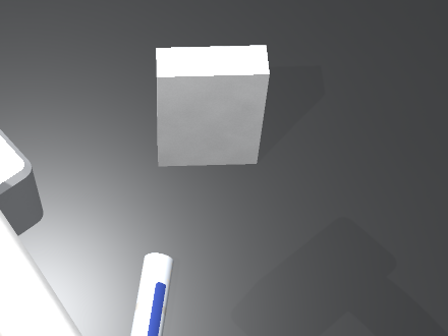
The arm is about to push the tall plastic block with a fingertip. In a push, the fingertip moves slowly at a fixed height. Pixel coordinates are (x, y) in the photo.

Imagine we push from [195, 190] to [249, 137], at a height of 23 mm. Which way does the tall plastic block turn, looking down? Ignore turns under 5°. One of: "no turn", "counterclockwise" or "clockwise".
counterclockwise
